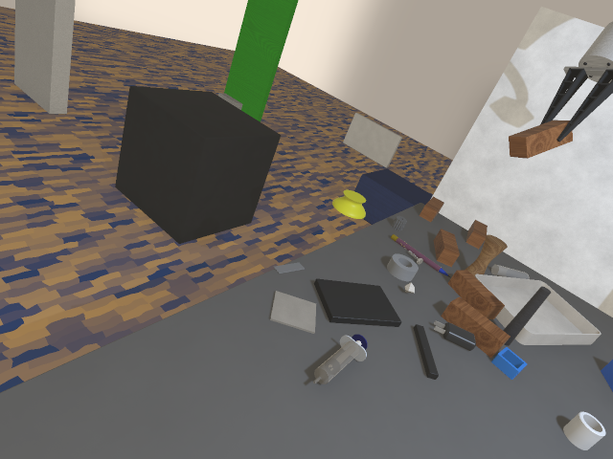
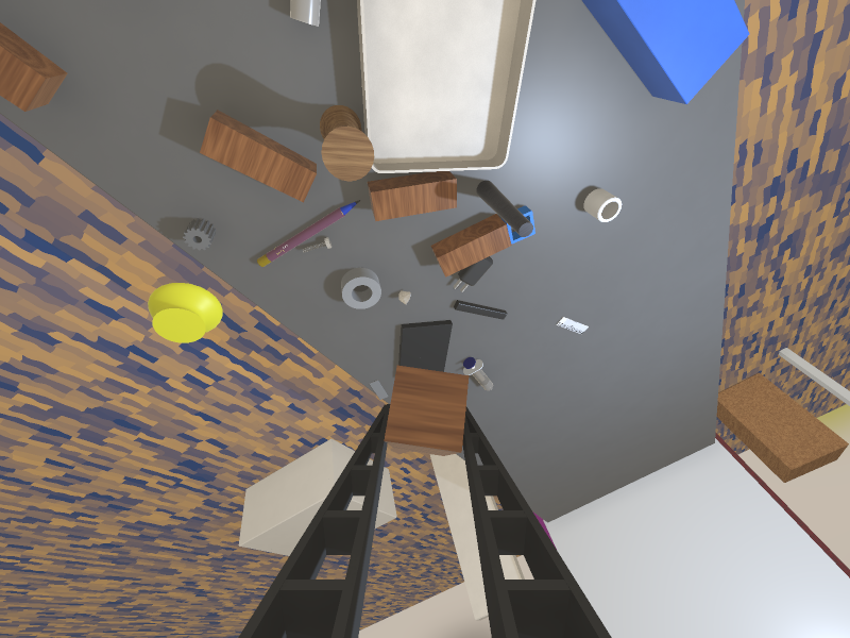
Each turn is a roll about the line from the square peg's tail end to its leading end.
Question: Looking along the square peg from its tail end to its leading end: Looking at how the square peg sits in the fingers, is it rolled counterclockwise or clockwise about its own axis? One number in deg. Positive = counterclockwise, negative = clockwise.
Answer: -7.9
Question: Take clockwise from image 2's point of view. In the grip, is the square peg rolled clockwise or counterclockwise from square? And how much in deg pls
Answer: 7.9° clockwise
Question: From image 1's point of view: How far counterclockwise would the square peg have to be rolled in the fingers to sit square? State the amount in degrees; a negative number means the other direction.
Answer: -7.9
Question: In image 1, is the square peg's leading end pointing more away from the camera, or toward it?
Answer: toward
